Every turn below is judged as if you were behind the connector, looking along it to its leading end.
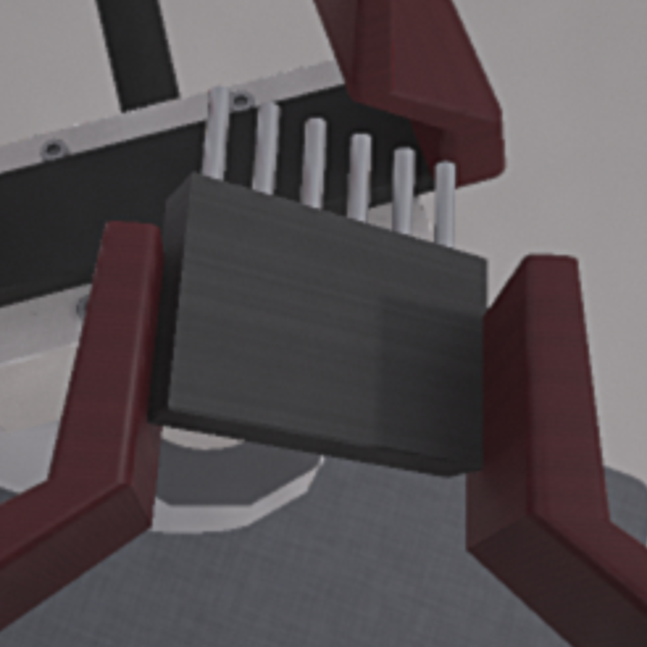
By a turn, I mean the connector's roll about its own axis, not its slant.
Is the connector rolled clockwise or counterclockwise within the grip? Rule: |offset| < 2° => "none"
Clockwise
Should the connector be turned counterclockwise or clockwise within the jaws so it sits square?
Counterclockwise
